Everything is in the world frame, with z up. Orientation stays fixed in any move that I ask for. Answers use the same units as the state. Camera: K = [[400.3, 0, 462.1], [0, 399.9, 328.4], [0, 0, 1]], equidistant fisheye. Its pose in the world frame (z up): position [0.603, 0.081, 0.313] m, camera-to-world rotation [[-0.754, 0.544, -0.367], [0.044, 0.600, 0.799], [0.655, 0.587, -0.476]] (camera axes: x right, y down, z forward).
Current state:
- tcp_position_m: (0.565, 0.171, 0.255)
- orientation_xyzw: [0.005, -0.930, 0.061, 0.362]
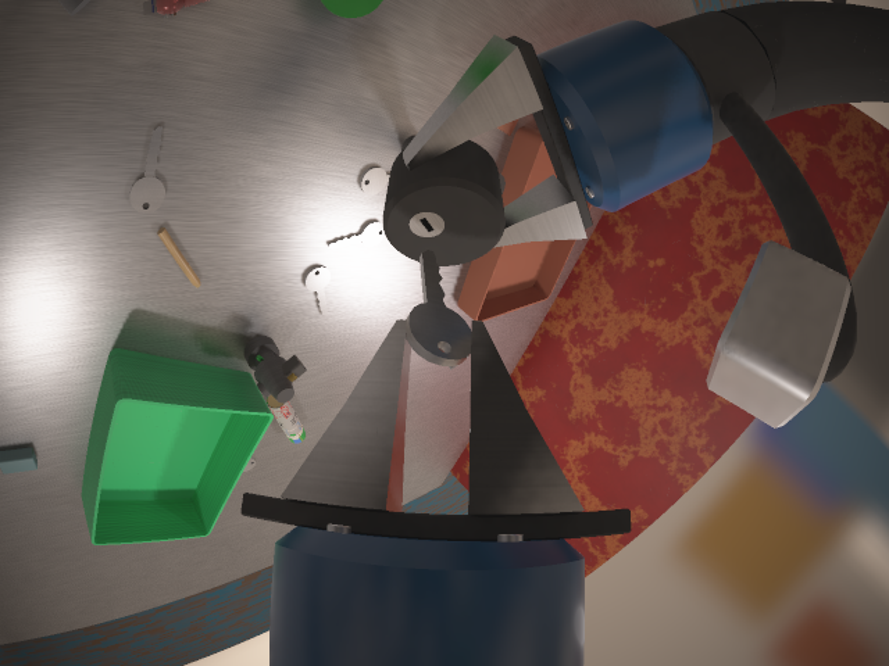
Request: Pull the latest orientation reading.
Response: [0.005, -0.930, 0.061, 0.362]
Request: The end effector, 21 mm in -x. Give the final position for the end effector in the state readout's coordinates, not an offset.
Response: (0.544, 0.171, 0.255)
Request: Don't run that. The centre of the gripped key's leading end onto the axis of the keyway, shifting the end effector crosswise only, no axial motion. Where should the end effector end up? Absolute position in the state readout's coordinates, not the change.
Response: (0.566, 0.172, 0.254)
